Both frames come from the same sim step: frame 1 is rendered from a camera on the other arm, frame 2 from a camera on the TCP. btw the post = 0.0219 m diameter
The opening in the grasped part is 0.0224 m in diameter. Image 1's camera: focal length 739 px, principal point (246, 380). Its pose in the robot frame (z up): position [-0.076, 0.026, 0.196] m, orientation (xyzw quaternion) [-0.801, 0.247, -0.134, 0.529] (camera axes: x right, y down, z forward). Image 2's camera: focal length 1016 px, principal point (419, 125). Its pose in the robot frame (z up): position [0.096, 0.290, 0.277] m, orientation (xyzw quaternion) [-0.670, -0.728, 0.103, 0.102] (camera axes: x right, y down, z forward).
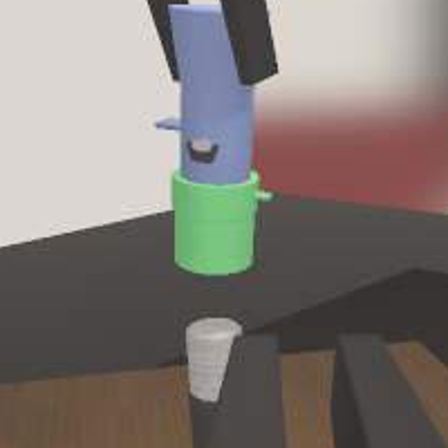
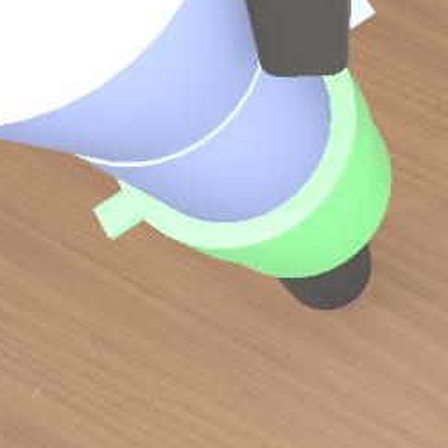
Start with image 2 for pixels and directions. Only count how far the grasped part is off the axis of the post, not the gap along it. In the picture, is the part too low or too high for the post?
It's too low in the picture.

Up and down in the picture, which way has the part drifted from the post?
Down

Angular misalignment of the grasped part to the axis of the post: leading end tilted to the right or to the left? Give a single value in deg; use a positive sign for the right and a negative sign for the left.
8.5

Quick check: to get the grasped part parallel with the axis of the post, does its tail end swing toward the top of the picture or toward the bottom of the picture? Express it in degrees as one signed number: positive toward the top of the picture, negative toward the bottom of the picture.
0.1

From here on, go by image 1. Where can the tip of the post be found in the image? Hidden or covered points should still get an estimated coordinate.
(213, 325)

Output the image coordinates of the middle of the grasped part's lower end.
(213, 260)

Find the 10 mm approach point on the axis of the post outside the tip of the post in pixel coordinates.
(211, 301)

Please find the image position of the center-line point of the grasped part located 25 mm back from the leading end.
(215, 196)

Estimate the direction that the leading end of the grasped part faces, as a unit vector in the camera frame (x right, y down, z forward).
[-0.05, 0.86, 0.51]

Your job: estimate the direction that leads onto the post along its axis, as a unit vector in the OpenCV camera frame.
[0.05, 0.91, 0.41]

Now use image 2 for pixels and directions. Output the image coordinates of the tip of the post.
(288, 186)

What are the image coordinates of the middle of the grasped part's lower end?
(297, 182)

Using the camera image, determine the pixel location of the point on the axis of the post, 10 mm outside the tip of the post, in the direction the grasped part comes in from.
(281, 172)

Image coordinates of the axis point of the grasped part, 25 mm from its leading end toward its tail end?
(249, 138)

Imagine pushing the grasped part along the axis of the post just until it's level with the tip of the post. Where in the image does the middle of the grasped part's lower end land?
(311, 214)

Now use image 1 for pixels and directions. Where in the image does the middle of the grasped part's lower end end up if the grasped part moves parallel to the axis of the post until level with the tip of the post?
(217, 319)

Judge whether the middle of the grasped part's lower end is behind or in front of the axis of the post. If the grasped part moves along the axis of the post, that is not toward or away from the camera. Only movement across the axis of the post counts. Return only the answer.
Behind

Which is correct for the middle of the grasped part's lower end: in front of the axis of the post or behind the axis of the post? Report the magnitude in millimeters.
Behind, 6.4 mm
